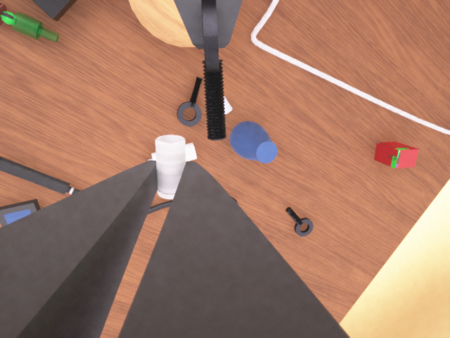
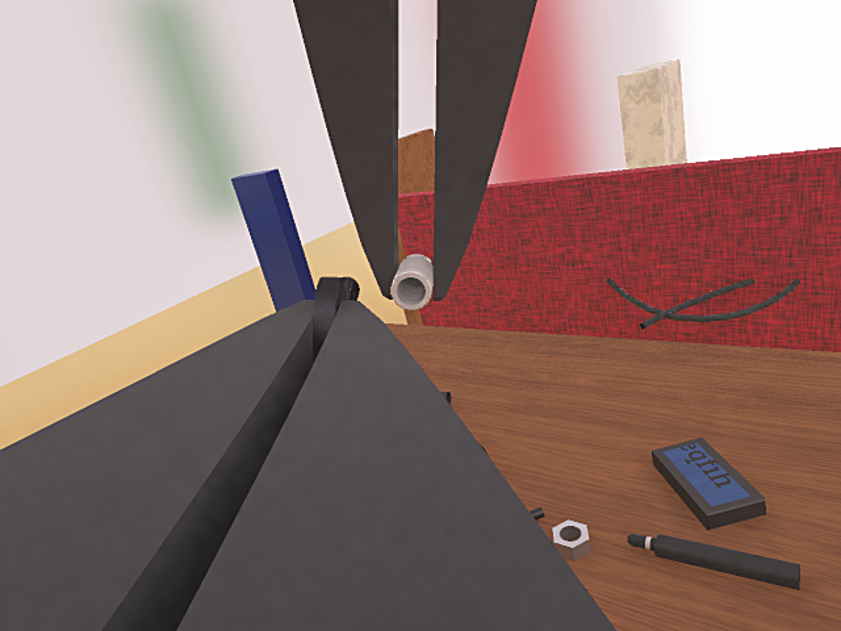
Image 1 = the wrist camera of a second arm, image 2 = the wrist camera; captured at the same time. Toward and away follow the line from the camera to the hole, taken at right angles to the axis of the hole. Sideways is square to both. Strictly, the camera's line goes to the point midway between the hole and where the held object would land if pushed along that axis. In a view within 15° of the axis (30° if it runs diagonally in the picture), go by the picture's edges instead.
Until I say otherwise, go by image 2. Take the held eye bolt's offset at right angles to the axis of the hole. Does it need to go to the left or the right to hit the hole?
right

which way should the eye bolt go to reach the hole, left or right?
right
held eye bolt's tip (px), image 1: (216, 137)
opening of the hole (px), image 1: (170, 138)
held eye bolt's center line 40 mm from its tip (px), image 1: (210, 30)
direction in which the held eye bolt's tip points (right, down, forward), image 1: [0.04, 0.92, 0.39]
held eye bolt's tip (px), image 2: (346, 289)
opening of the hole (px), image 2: (411, 291)
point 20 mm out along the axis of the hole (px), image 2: (405, 311)
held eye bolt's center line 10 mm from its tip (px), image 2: (343, 298)
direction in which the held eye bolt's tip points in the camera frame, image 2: [-0.02, -0.30, 0.95]
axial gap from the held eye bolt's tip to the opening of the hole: 1.2 mm
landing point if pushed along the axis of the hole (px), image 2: (347, 287)
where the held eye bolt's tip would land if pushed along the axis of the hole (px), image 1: (216, 140)

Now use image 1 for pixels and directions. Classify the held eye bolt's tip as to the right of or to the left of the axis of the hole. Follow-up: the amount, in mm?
right, 18.8 mm

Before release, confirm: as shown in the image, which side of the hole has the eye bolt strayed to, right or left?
Right

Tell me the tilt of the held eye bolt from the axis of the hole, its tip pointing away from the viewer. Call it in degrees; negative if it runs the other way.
0
